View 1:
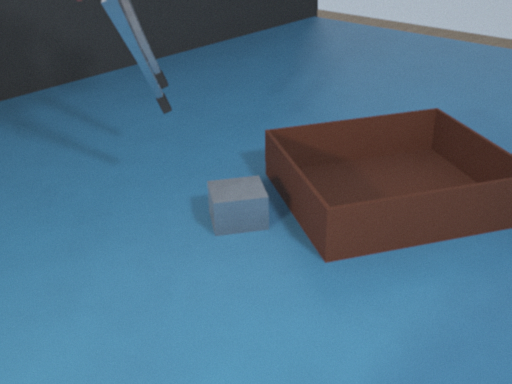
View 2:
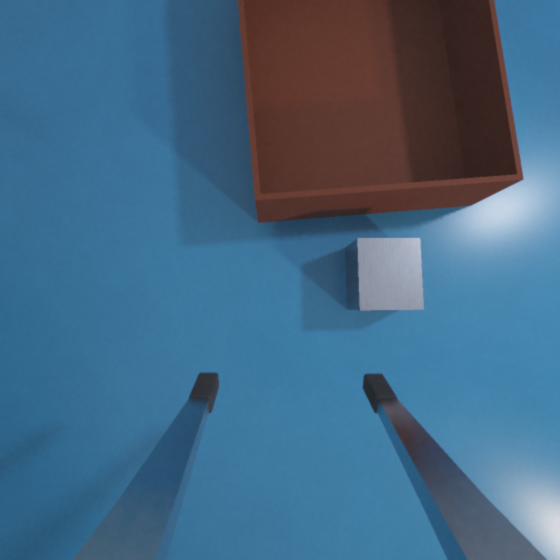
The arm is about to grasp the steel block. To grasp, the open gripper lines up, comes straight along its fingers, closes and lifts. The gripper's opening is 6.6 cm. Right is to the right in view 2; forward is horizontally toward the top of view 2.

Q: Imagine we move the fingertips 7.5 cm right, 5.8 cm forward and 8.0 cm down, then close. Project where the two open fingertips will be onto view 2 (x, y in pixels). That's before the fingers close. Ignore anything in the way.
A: (339, 272) and (426, 274)

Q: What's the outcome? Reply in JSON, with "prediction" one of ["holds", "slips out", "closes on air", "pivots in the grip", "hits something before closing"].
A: {"prediction": "holds"}

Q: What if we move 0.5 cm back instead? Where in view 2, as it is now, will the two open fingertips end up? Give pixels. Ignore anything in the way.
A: (218, 392) and (363, 393)

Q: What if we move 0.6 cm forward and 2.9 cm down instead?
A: (227, 356) and (345, 356)

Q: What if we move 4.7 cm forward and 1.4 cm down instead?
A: (225, 279) and (352, 281)

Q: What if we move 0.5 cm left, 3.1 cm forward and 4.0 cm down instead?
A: (222, 310) and (332, 311)

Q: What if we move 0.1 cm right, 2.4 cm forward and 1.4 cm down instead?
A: (227, 325) and (355, 326)

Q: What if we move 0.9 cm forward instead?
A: (219, 360) and (362, 361)

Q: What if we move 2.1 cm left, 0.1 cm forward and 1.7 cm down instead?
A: (183, 370) and (312, 371)
